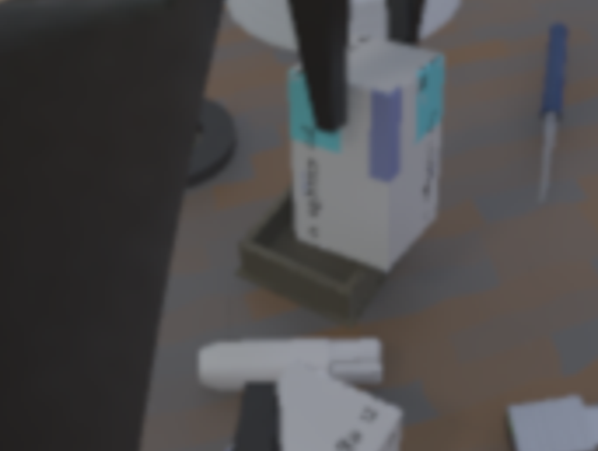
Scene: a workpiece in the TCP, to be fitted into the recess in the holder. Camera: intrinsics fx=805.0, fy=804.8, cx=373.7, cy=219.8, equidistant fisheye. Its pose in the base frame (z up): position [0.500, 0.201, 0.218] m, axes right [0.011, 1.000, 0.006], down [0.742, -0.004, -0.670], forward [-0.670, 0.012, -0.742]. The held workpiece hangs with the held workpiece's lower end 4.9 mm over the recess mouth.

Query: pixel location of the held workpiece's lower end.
(367, 229)
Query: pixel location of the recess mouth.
(325, 225)
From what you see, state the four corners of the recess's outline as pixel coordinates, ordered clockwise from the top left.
(308, 173), (399, 209), (345, 284), (249, 241)
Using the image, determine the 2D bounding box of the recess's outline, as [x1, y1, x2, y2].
[249, 173, 399, 284]
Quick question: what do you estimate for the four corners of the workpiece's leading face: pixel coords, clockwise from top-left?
(301, 239), (351, 193), (431, 219), (385, 270)
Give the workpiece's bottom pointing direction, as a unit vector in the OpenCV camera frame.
[-0.01, 0.82, 0.57]
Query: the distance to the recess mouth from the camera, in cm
27.1 cm
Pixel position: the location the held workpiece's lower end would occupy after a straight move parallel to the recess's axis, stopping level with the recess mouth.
(367, 239)
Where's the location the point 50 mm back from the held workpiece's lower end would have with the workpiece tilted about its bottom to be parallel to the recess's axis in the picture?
(367, 112)
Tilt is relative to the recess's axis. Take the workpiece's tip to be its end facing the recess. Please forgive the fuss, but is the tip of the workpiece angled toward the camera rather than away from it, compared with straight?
Yes
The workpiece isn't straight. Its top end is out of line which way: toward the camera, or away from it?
away
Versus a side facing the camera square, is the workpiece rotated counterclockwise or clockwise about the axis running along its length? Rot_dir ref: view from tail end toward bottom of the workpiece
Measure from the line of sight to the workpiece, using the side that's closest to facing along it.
clockwise
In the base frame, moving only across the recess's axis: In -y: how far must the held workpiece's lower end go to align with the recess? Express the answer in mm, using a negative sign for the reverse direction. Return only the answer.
14.0
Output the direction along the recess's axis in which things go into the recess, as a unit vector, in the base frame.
[0.00, 0.00, -1.00]
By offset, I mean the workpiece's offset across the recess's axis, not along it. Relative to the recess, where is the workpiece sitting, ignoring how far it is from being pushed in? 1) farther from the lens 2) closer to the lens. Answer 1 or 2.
2
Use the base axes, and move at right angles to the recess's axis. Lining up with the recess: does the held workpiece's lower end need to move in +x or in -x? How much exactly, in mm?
-x, 6.3 mm
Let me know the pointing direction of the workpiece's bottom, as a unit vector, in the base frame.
[0.22, 0.00, -0.97]
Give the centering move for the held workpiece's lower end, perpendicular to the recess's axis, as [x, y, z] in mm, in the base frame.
[-6.3, -14.0, 0.0]
